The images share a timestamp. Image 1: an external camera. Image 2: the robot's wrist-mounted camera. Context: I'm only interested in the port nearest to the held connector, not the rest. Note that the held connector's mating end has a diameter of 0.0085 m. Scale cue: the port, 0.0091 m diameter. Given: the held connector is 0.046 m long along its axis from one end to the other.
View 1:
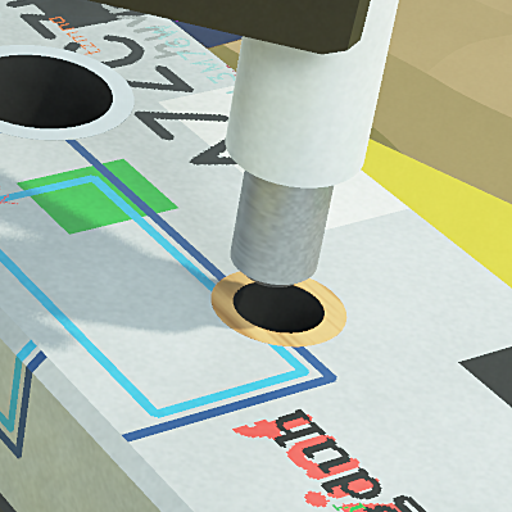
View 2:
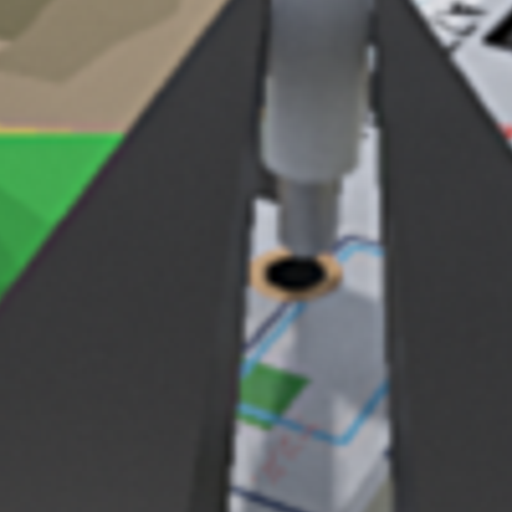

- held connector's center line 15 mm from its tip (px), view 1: [296, 139]
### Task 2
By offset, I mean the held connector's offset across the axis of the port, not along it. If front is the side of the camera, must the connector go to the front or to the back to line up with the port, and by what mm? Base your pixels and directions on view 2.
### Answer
To the back, 1 mm.
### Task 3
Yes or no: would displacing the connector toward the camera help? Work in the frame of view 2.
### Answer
No
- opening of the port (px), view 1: [278, 306]
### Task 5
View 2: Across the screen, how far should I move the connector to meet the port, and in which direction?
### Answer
2 mm to the left
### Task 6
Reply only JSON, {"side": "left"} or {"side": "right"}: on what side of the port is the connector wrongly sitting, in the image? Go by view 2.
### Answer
{"side": "right"}
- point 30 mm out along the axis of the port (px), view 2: [293, 80]
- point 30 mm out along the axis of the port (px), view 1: [335, 36]
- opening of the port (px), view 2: [295, 273]
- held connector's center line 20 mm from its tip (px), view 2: [314, 117]
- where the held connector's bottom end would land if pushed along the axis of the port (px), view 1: [263, 310]
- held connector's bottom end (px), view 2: [306, 246]
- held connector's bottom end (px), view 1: [271, 269]
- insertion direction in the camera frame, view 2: [0.00, 0.90, 0.43]
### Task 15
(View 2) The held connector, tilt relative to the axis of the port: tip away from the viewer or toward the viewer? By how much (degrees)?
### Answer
0 degrees
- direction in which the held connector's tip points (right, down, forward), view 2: [-0.05, 0.90, 0.43]
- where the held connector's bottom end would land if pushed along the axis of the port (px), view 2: [306, 277]
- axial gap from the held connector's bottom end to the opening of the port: 5 mm
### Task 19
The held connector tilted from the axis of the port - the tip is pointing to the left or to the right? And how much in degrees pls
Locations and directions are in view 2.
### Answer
left, 3 degrees
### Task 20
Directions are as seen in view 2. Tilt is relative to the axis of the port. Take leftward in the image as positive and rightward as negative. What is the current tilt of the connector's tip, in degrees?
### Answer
3°
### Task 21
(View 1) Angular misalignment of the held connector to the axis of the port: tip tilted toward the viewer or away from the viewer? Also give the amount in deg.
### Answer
away, 3 degrees
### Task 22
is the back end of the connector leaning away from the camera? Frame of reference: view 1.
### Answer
no
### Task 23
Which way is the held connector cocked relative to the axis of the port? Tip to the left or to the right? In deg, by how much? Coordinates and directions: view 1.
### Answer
right, 1 degree
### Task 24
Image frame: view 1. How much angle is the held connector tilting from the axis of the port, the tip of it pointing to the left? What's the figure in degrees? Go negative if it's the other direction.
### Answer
-1
